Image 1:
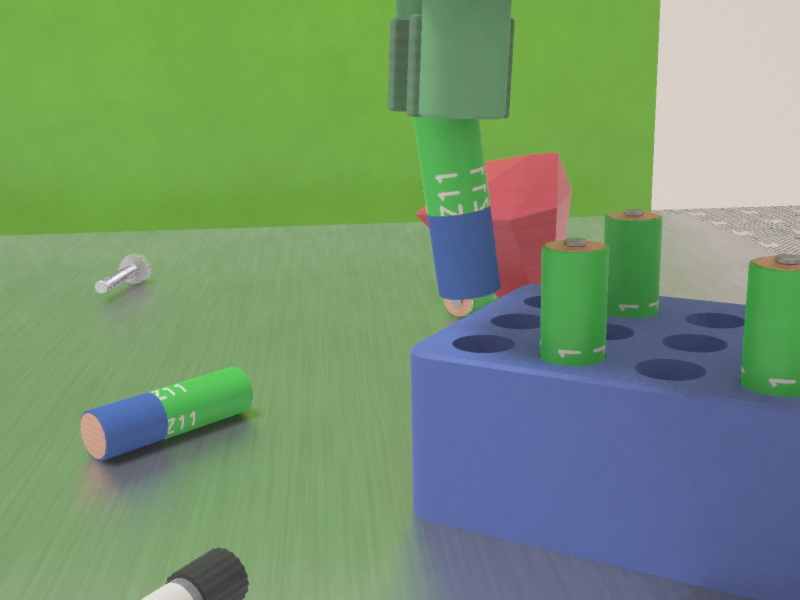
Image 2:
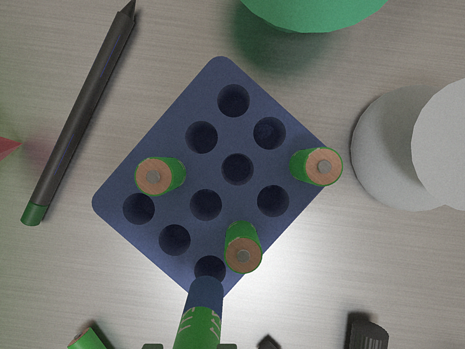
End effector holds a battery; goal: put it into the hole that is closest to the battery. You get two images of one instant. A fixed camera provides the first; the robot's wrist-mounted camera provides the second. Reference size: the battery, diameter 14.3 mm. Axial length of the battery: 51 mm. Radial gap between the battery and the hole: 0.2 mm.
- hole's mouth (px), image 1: (483, 343)
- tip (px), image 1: (470, 291)
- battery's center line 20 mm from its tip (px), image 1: (458, 206)
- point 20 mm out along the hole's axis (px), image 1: (483, 259)
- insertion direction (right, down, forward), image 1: [0.02, 0.97, 0.25]
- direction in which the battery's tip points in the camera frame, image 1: [0.15, 0.95, 0.26]
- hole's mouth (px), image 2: (210, 271)
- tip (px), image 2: (206, 290)
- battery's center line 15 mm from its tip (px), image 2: (202, 316)
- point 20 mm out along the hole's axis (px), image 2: (205, 292)
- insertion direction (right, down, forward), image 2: [0.00, -0.05, 1.00]
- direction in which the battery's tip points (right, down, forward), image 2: [0.01, -0.19, 0.98]
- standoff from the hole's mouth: 12.5 mm
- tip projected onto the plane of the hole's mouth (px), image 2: (209, 277)
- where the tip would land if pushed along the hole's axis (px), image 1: (470, 344)
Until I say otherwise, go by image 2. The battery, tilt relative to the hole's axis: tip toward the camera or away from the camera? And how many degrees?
8° toward
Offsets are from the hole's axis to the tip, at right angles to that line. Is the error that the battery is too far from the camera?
Yes
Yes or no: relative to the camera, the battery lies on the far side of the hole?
Yes
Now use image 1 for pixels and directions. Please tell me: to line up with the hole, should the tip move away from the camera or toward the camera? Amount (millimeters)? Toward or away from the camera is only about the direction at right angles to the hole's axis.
0.6 mm away
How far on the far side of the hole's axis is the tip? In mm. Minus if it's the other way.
-0.6
